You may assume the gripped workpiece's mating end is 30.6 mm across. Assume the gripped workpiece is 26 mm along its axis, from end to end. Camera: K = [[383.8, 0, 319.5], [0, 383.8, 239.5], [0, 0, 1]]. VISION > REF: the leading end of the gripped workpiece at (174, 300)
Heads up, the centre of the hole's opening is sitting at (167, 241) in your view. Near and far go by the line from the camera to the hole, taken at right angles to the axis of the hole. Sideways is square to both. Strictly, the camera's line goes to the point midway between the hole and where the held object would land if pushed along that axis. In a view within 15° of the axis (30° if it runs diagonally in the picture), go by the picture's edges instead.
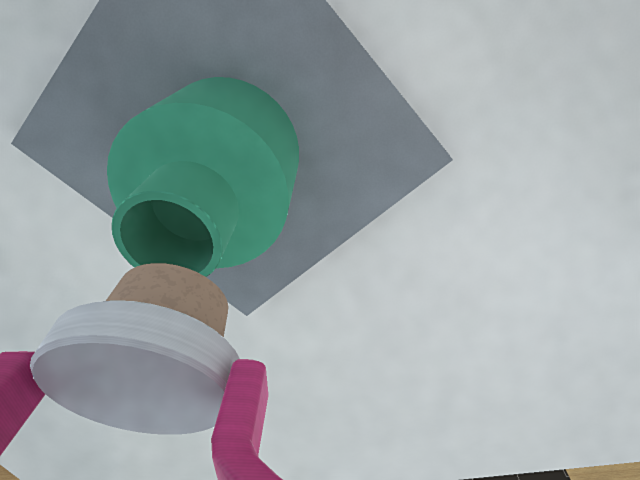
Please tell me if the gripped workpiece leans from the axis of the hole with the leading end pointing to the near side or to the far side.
Near side

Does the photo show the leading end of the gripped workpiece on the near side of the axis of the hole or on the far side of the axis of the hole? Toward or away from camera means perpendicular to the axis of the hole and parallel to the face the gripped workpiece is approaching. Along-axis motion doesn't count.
Near side

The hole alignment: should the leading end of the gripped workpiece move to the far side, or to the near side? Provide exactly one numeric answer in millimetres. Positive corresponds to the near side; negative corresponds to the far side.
-9

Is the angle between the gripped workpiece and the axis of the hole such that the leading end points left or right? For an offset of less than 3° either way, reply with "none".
Left

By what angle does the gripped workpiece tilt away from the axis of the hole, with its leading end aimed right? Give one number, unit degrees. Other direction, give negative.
-5

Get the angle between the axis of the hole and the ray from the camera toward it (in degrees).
40°

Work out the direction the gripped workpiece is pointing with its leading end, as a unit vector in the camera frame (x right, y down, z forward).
[0.04, -0.67, 0.74]

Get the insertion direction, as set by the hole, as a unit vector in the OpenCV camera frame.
[0.04, -0.53, 0.85]

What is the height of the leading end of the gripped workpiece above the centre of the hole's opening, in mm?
31 mm

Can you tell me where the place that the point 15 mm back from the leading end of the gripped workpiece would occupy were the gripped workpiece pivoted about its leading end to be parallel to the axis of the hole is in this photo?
(152, 343)

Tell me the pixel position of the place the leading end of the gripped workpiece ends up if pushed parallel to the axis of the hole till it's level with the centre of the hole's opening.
(207, 240)
